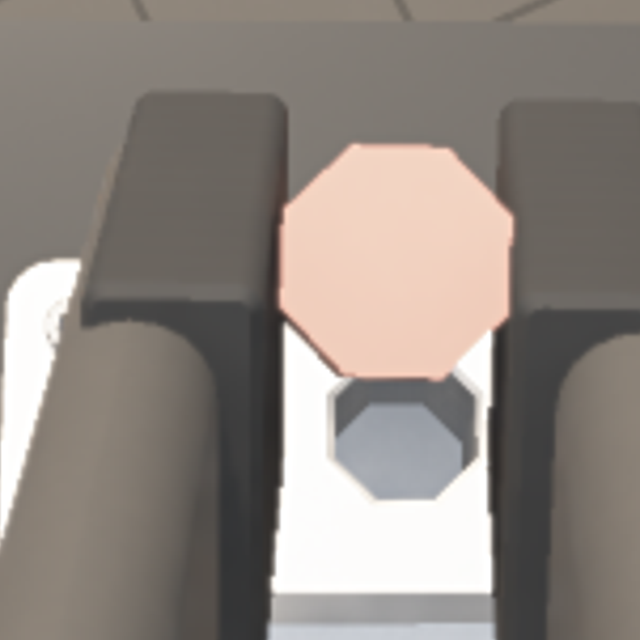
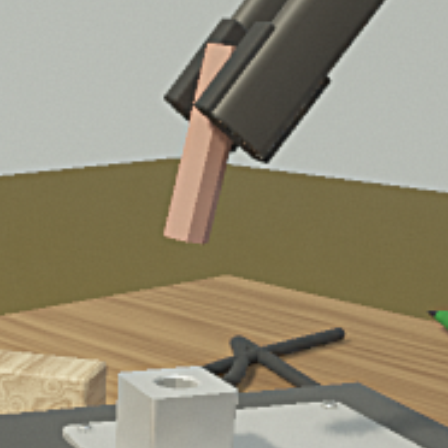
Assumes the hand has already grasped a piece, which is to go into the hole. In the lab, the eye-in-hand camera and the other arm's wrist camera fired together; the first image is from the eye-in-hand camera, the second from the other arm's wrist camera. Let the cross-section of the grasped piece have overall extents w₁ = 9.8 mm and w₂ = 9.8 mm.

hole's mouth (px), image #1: (406, 425)
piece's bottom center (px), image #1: (372, 294)
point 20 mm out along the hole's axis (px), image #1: (418, 372)
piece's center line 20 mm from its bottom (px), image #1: (381, 281)
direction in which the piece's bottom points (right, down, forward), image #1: [-0.02, 0.15, 0.99]
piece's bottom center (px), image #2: (185, 239)
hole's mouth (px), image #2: (176, 381)
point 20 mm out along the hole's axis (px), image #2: (181, 303)
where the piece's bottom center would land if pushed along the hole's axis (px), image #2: (177, 386)
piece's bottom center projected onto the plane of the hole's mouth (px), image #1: (359, 405)
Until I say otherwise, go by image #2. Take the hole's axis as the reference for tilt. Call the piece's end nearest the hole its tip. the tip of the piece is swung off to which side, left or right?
left
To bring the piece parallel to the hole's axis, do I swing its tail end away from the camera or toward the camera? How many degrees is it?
toward, 4°
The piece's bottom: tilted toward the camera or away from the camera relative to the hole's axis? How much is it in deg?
toward, 4°
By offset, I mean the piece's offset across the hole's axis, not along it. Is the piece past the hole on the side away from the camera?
No
